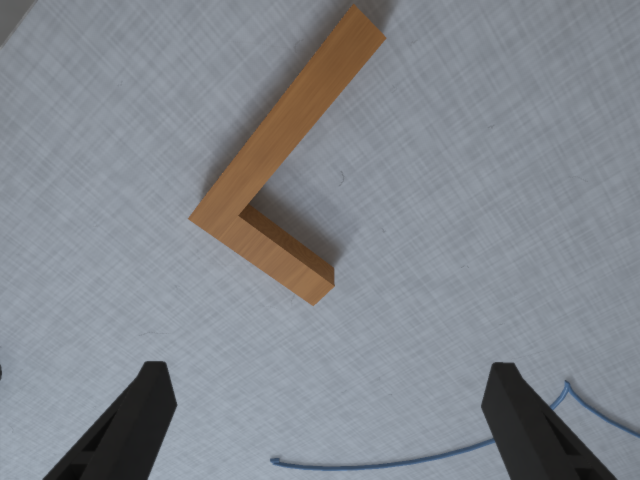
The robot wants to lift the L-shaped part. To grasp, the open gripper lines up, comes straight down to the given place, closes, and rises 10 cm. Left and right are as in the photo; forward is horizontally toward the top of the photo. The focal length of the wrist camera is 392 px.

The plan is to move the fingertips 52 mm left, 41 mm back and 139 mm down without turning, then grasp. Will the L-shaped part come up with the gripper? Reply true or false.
false
